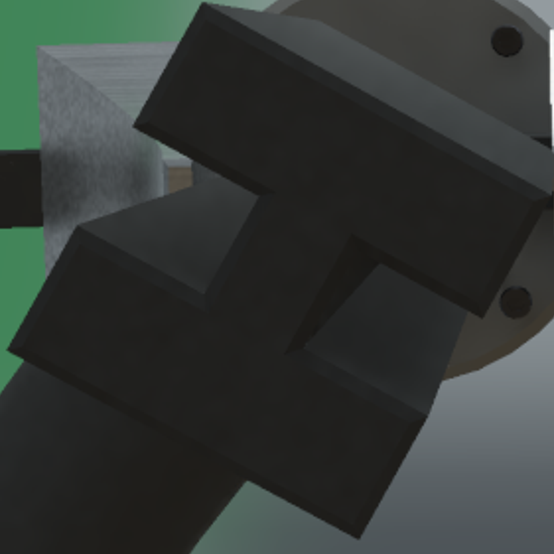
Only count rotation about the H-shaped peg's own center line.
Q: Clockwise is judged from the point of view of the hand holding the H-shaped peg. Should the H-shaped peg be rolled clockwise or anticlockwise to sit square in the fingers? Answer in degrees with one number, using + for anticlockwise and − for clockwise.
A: -31
